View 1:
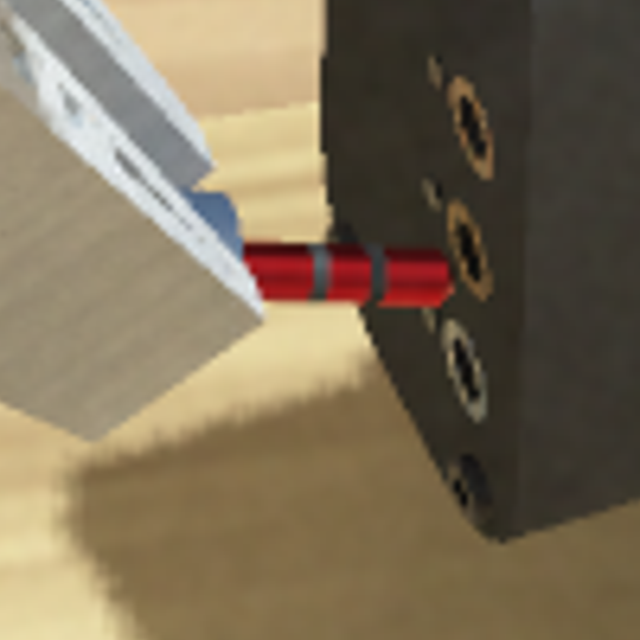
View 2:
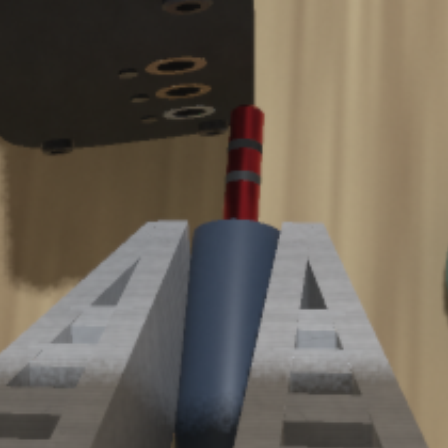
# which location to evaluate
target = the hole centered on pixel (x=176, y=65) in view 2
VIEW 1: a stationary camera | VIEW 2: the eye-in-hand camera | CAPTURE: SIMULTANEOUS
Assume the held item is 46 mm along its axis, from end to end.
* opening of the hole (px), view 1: [472, 127]
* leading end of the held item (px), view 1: [445, 278]
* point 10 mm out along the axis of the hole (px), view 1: [312, 175]
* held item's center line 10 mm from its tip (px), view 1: [282, 272]
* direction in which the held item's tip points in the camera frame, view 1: [0.96, 0.06, 0.29]
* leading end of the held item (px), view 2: [247, 109]
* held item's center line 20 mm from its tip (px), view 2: [235, 297]
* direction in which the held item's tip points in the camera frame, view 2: [0.05, -0.86, 0.51]
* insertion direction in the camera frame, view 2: [-0.13, -0.96, 0.25]
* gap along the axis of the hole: 4.4 mm
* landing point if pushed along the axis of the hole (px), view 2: [242, 68]
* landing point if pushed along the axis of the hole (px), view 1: [516, 256]

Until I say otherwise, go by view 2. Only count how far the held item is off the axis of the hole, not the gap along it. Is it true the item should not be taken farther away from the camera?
Yes

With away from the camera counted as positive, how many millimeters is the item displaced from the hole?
4.2 mm

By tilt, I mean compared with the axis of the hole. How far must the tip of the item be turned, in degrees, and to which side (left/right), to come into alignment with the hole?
10.1 degrees, left

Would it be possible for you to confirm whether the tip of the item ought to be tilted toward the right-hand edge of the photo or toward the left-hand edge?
It ought to be tilted toward the left-hand edge.

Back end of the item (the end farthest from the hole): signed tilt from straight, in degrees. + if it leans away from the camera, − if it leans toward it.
-16.2°

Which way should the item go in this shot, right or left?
It should go left.

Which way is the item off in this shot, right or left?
It's off to the right.

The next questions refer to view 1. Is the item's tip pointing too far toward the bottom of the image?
Yes

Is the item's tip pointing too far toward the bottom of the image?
Yes
